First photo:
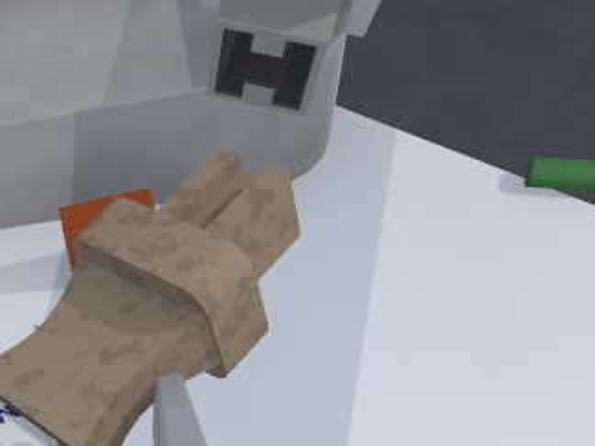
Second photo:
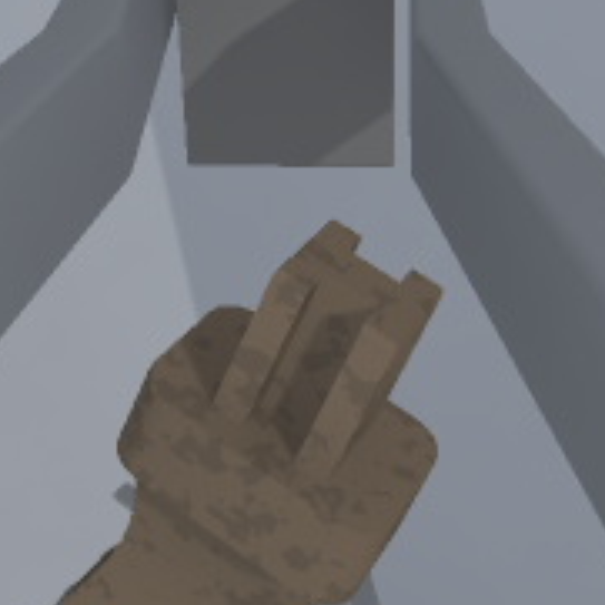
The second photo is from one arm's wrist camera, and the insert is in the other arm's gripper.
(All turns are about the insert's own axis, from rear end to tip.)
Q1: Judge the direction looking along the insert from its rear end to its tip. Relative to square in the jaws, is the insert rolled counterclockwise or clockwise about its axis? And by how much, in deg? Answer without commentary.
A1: 24 degrees counterclockwise

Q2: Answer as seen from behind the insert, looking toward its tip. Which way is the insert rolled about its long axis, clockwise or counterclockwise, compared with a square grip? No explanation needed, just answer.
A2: Counterclockwise

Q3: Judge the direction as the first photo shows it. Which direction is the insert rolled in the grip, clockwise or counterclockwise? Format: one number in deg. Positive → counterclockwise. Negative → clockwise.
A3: 24

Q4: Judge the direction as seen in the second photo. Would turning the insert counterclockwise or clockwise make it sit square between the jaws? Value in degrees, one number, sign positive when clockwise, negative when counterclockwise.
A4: -24
